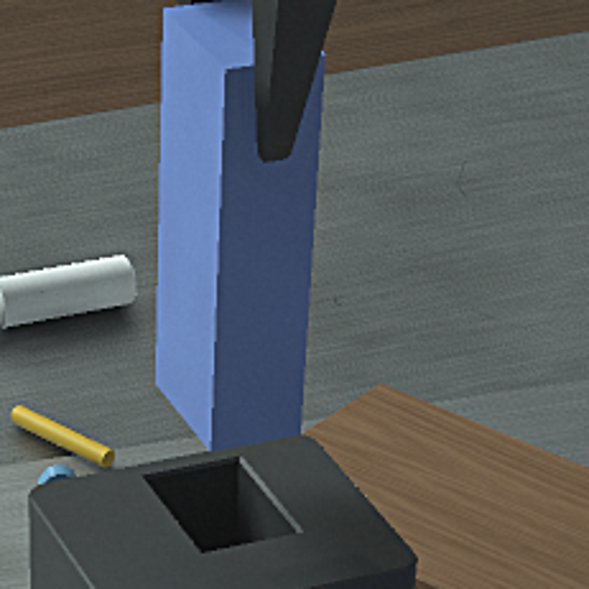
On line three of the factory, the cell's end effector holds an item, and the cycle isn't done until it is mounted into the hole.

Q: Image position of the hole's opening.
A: (221,503)
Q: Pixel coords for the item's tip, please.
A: (227,408)
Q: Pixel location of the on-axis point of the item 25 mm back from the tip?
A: (231,318)
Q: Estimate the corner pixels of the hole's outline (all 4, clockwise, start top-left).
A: (146,476), (239,457), (298,530), (202,550)
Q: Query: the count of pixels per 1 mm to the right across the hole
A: 3.9
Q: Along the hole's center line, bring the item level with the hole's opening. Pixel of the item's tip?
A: (223,503)
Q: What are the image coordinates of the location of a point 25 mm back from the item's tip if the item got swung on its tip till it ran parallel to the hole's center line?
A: (230,318)
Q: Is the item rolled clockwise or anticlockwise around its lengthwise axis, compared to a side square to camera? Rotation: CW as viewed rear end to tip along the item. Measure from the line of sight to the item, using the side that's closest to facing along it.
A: Anticlockwise
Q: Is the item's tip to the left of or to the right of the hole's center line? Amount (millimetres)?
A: 1 mm right
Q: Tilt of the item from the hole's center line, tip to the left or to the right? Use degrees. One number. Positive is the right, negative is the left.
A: 0
